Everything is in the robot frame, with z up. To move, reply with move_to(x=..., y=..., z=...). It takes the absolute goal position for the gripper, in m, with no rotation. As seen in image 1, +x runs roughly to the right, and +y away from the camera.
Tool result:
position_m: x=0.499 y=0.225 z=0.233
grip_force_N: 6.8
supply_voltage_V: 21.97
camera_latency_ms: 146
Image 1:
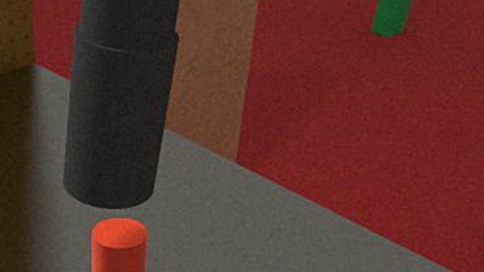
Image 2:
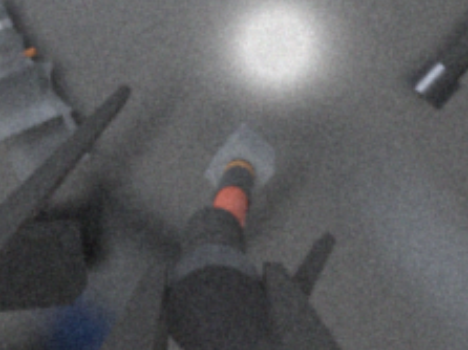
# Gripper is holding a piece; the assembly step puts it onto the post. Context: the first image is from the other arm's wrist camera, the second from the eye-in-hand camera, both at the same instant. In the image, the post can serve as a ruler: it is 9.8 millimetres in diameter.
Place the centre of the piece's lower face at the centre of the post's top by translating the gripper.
move_to(x=0.501, y=0.226, z=0.224)
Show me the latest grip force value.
6.8 N
